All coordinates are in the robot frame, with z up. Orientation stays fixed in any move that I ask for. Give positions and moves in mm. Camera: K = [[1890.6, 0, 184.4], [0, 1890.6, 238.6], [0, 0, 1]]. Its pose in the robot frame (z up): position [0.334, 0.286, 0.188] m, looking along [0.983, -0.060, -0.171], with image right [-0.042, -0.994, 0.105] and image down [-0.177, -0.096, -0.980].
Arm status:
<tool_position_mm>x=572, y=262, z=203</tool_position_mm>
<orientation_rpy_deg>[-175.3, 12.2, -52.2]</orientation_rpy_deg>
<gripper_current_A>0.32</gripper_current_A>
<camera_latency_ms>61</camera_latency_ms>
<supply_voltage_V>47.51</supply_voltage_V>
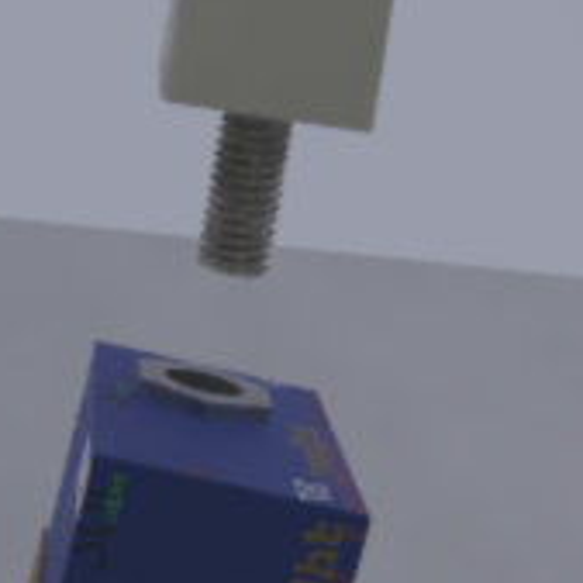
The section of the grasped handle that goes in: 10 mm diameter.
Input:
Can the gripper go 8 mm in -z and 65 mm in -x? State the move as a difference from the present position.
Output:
x=-65, y=0, z=-8

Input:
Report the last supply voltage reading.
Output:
47.51 V
